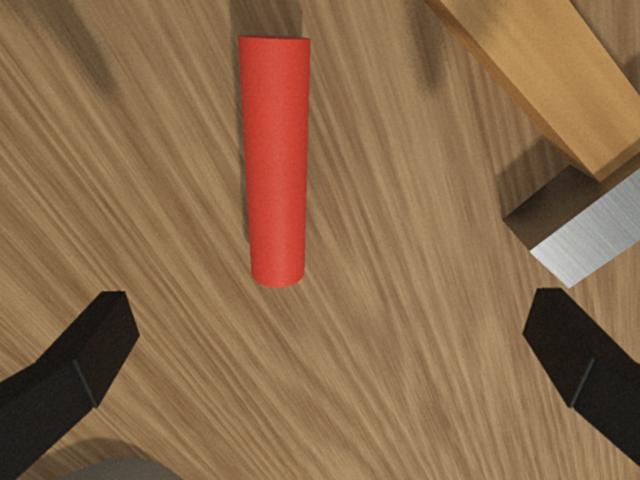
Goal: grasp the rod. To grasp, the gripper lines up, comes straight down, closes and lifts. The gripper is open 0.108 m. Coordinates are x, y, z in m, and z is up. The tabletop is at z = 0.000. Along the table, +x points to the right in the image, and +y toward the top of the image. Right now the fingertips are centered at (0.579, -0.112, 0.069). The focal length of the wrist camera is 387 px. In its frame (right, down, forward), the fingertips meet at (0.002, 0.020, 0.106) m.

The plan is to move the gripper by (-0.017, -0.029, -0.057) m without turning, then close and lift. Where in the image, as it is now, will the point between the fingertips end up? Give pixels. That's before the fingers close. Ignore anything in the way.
(289, 277)

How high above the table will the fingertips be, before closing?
0.012 m

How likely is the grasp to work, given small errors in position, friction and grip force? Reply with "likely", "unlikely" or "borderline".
likely

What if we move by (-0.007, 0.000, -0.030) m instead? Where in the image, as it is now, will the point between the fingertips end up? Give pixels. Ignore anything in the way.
(308, 254)

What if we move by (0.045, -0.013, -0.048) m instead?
(440, 259)

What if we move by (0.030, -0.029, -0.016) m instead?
(414, 348)
